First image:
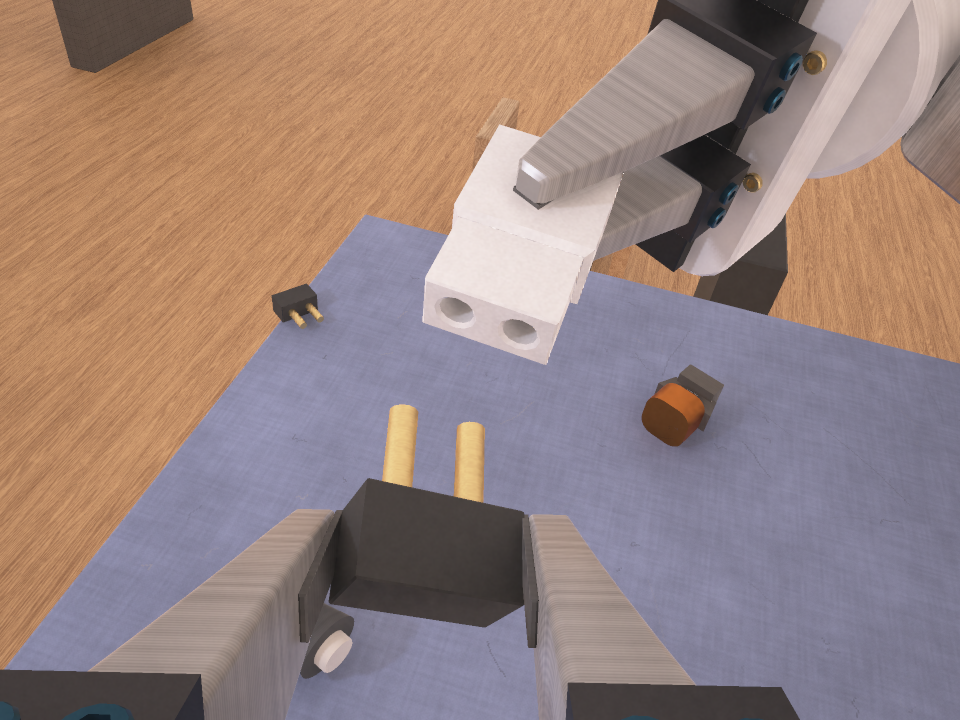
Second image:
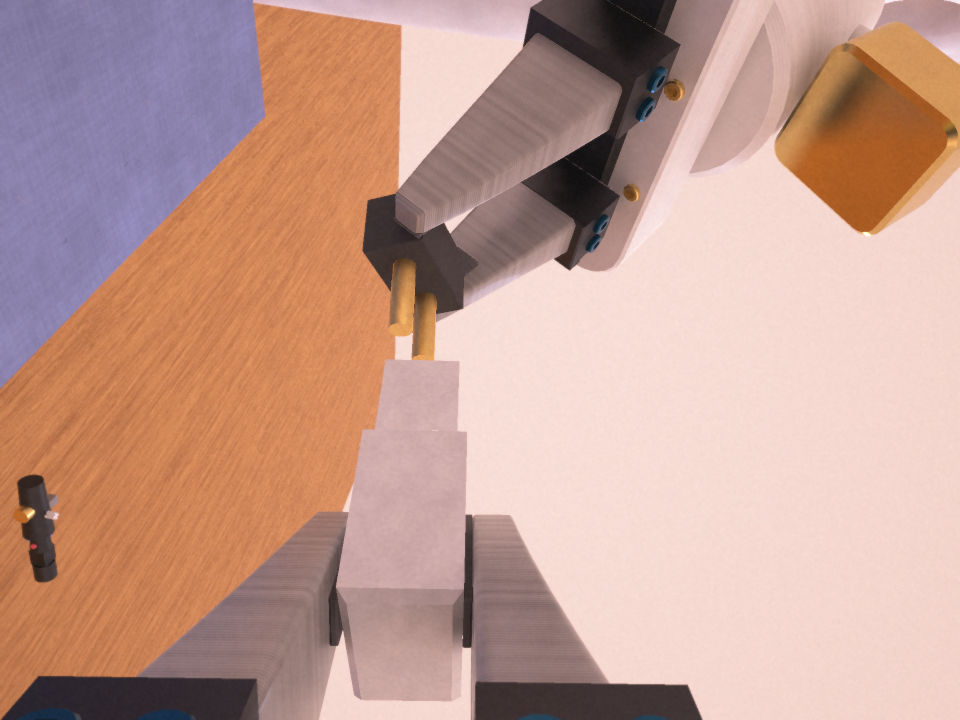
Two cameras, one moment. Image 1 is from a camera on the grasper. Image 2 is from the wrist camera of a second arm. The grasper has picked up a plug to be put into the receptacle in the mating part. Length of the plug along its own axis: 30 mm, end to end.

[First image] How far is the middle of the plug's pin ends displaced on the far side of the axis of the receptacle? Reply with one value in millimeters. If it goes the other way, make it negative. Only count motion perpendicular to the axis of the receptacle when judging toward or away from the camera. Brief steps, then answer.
The first image: tip at (437, 420), receptacle at (486, 323)
The second image: tip at (412, 346), receptacle at (424, 410)
Let g be the gap along the axis, d the offset away from the first image's camera, and s the offset to the right in the first image
s ≈ -0.7 mm
In the first image it looks 18.0 mm out along the axis: 0.79 g + 0.62 d = 18.0
In the second image it looks -3.5 mm across the axis (right is positive): -0.97 d - 0.24 s = -3.5
Solving: g = 19.8 mm, d = 3.8 mm
Final answer: 3.8

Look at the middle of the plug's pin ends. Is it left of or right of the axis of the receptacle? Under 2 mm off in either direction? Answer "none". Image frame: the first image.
none

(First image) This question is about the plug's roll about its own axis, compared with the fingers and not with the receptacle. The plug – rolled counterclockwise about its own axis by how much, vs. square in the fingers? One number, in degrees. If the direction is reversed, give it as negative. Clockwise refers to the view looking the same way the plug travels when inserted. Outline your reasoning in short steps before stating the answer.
Across its tip, its midline runs from (390, 408) to (482, 431)
Square in the fingers, that would run from (388, 419) to (487, 421)
So it's rolled about 25° clockwise
Final answer: -25

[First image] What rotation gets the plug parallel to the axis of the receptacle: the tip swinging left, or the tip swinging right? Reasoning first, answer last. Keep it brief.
Tip at (437, 420)
30 mm back along its center line: (426, 602)
If it were straight, that would be at (360, 587)
The difference has a component of 65.8 px right
At about 7.02 px/mm, that's 65.8 / 7.02 = 9.4 mm
Its tail end leans asin(9.4 / 30) = 18° that way, so its tip points left
Final answer: Right

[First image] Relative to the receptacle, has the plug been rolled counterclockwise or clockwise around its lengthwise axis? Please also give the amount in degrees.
Clockwise, 19°
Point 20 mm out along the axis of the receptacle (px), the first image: (446, 412)
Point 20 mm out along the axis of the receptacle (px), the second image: (430, 341)
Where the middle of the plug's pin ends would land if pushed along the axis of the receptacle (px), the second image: (404, 415)
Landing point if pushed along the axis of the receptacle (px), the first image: (477, 334)

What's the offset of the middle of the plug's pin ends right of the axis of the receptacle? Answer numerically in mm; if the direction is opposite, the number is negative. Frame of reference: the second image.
-3.5

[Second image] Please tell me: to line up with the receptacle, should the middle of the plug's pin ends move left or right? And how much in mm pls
Right, 3.5 mm
